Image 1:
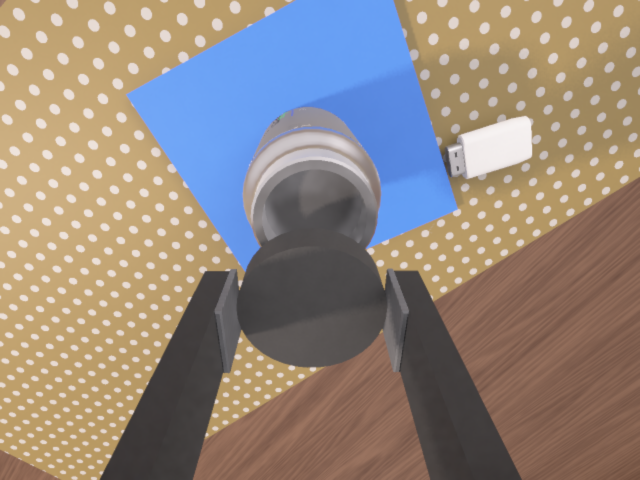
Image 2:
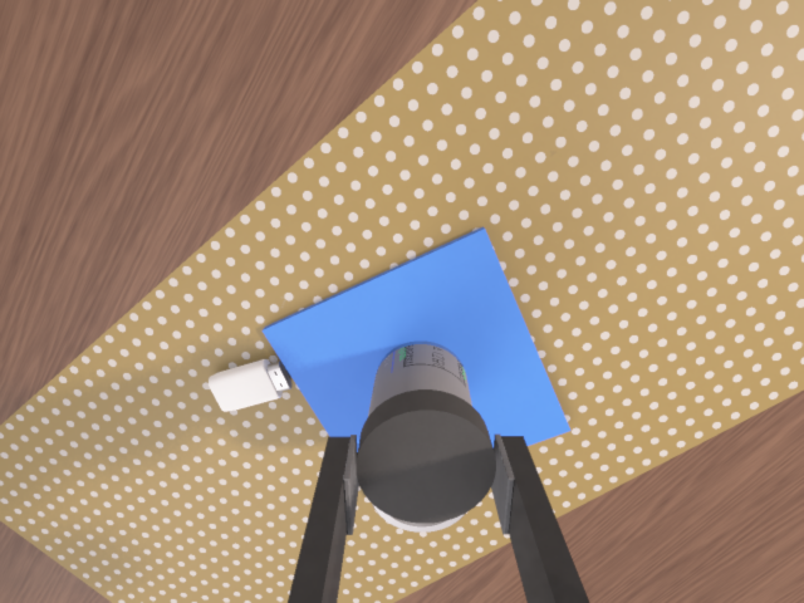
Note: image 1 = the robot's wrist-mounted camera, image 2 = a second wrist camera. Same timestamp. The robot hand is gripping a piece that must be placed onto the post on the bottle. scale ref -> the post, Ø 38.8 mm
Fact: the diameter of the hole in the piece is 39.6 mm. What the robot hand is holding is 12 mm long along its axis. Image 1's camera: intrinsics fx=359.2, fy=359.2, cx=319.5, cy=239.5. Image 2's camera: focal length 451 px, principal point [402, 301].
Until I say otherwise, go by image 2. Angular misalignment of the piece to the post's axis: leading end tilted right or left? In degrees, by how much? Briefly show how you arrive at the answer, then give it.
Leading end at [424, 445]
10 mm back along its center line: [425, 465]
If it were straight, that would be at [424, 465]
The difference has a component of 1.2 px right
At about 3.12 px/mm, that's 1.2 / 3.12 = 0.4 mm
Its rear end leans asin(0.4 / 10) = 2° that way, so its leading end points left
Final answer: Left, 2°
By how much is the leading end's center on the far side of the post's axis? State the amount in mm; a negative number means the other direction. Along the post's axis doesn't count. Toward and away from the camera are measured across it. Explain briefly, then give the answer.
Image 2: leading end at [424, 445], post at [420, 493]
Image 1: leading end at [312, 289], post at [315, 220]
Let g be the gap along the axis, d the offset away from image 2's camera, and s the offset to the right in image 2
s ≈ 1.3 mm
In image 2 it looks -15.2 mm out along the axis: 0.69 g + 0.72 d = -15.2
In image 1 it looks 22.1 mm out along the axis: 0.4 g - 0.91 d - 0.08 s = 22.1
Solving: g = 2.4 mm, d = -23.4 mm
Final answer: -23.4
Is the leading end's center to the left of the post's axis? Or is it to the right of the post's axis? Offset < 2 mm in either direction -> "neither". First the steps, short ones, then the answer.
Leading end at [424, 445], post at [420, 493]
Gap along the axis ≈ 2.4 mm
Pushed straight on, it lands at [424, 440]
Its miss has a component of 3.6 px right
Scale that way ≈ 2.82 px/mm
Offset = 3.6 / 2.82 = 1.3 mm
Final answer: neither
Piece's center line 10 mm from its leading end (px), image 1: [312, 308]
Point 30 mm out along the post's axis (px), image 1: [320, 273]
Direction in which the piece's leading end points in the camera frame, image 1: [-0.02, -0.45, 0.89]
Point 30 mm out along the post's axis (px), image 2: [420, 568]
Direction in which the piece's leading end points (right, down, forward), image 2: [0.00, -0.35, 0.94]
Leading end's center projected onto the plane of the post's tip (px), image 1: [311, 285]
